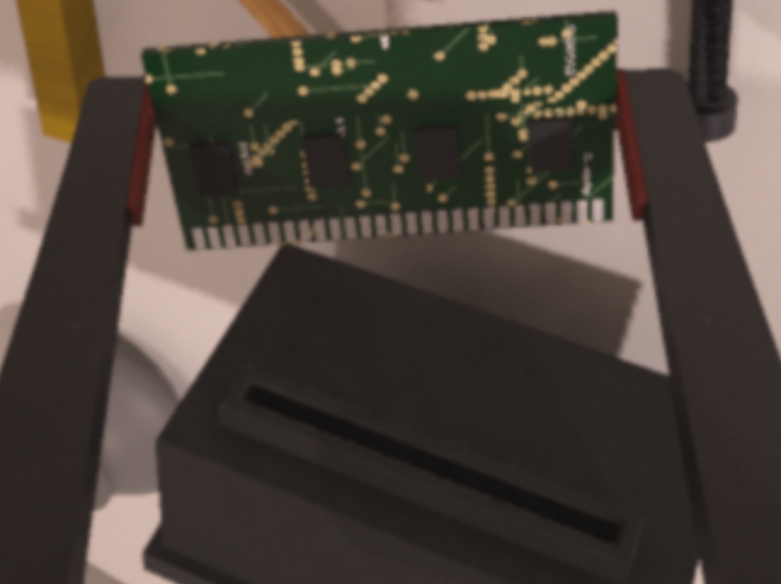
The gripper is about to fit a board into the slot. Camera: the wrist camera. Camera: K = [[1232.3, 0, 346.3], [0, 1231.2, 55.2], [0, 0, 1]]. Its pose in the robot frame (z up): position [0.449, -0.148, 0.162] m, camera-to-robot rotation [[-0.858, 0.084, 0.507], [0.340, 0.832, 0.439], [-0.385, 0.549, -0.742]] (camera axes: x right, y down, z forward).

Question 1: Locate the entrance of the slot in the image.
(424, 457)

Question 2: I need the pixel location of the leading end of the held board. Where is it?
(397, 233)

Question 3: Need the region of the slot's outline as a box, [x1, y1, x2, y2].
[242, 380, 621, 543]

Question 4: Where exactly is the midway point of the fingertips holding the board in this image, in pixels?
(383, 81)

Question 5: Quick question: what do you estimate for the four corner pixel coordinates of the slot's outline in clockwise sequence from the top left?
(251, 380), (621, 523), (616, 543), (242, 396)

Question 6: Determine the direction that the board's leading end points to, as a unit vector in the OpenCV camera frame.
[0.10, 0.83, 0.56]

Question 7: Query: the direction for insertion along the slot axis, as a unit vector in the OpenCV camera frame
[-0.05, 0.79, 0.61]

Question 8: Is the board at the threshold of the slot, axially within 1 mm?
no

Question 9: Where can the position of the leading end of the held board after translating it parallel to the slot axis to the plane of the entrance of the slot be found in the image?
(377, 411)

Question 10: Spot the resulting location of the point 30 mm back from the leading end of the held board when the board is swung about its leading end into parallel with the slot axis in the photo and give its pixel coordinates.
(417, 53)

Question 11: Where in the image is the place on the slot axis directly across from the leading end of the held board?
(452, 279)

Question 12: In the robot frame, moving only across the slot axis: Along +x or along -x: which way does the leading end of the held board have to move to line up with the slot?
-x

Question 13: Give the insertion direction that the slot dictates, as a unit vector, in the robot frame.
[0.42, 0.91, 0.00]

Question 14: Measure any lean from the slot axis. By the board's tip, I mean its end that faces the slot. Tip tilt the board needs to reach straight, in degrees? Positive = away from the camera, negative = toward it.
+3°

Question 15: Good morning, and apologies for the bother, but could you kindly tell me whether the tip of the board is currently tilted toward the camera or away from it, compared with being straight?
Toward

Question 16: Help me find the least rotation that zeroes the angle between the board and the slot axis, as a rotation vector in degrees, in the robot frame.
[0, 0, -10]

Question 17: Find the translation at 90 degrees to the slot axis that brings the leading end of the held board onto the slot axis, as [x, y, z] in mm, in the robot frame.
[-8.4, 3.9, 4.5]

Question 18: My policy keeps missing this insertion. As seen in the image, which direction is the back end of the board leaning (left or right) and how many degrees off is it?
Left, 9 degrees

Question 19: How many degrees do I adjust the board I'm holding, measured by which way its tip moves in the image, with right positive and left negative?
-9°

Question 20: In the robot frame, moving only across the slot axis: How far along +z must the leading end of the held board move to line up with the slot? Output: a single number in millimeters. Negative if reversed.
4.5

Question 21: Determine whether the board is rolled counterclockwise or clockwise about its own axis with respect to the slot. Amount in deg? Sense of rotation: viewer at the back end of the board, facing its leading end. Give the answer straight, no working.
counterclockwise, 22°

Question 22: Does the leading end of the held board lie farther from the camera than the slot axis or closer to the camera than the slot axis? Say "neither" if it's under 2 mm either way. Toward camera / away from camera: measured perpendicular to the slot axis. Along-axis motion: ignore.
farther

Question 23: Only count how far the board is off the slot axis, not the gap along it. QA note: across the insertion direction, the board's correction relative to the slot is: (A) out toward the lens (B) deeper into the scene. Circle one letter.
A
